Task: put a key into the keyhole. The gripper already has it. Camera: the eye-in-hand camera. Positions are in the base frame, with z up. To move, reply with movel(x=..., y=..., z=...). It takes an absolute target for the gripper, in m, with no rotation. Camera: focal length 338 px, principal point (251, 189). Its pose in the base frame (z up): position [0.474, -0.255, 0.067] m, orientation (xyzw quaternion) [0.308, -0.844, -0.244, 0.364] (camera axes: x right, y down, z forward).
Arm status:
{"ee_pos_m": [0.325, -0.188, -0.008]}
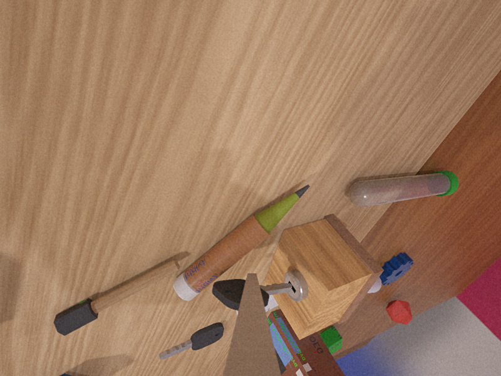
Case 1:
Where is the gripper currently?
[0.325, -0.188, -0.008]
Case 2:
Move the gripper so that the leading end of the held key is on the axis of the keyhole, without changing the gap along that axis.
movel(x=0.322, y=-0.185, z=-0.009)
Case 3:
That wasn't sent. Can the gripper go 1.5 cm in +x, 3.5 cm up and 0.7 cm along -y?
movel(x=0.340, y=-0.195, z=0.027)
